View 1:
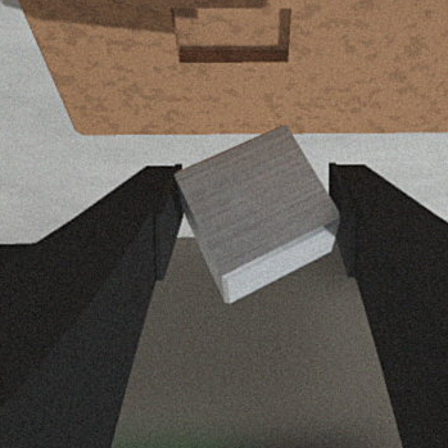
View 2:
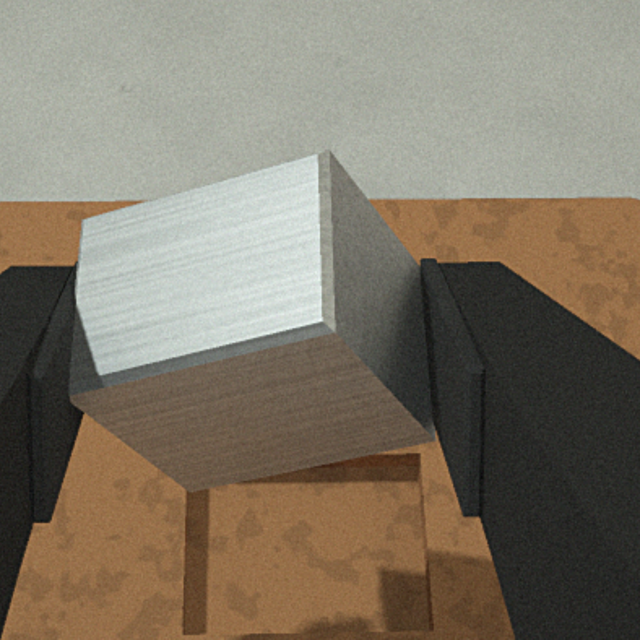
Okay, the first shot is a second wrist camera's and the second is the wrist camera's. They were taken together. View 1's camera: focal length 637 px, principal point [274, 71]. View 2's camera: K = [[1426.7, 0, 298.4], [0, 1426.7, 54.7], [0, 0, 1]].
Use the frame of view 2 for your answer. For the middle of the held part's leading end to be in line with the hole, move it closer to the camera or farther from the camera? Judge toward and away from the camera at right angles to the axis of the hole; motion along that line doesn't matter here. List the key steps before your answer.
View 2: leading end at [310, 382], hole at [306, 540]
View 1: leading end at [231, 165], hole at [232, 37]
Let g be the gap along the axis, d the offset away from view 2's camera, and s the offset to the right in view 2
s ≈ -0.6 mm
In view 2 it looks 13.2 mm out along the axis: 0.32 g + 0.95 d + 0.01 s = 13.2
In view 1 it looks 25.2 mm out along the axis: 0.77 g + 0.64 d - 0.03 s = 25.2
Solving: g = 29.4 mm, d = 4.0 mm
Answer: closer
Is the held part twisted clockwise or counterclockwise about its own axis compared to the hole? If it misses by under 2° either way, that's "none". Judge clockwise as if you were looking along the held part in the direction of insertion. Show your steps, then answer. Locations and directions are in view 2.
Across its leading end, its midline runs from [203, 407] to [424, 357]
Matched to the hole, that would run from [203, 407] to [424, 357]
So it's rolled about 0°
Answer: none
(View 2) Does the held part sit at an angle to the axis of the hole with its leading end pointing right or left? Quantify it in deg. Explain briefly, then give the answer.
Leading end at [310, 382]
20 mm back along its center line: [204, 277]
If it were straight, that would be at [318, 272]
The difference has a component of 113.4 px left
At about 12.75 px/mm, that's 113.4 / 12.75 = 8.9 mm
Its back end leans asin(8.9 / 20) = 26° that way, so its leading end points right
Answer: 26° right
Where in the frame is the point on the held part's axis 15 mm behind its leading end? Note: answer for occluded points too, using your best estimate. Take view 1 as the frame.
[266, 231]
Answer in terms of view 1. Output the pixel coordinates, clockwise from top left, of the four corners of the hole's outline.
[170, 8], [291, 8], [288, 62], [179, 62]
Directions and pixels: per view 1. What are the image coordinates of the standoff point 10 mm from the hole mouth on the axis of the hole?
[231, 73]
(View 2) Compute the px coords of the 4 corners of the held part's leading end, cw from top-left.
[205, 334], [418, 282], [430, 438], [200, 486]
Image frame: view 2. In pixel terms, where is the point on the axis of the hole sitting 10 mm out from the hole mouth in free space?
[308, 505]
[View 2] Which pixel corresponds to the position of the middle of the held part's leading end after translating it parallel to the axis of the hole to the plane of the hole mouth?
[302, 502]
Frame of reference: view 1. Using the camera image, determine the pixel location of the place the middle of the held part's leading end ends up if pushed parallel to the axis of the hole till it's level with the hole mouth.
[234, 48]
